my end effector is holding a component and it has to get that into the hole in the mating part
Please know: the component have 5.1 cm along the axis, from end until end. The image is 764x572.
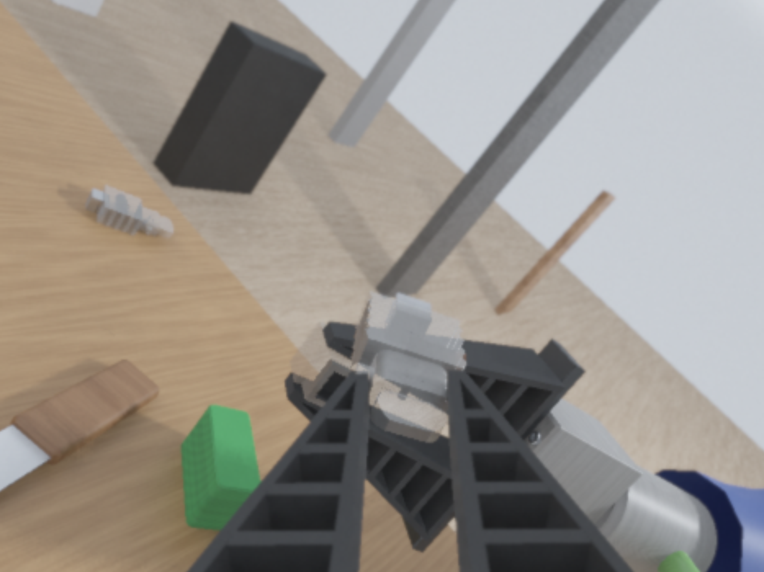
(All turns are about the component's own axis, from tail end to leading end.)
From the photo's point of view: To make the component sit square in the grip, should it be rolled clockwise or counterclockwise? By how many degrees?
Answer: counterclockwise, 21.2 deg
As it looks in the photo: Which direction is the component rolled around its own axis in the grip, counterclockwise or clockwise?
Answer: clockwise
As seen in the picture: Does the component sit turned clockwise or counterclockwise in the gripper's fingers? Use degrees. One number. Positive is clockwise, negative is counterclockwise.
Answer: 21.2
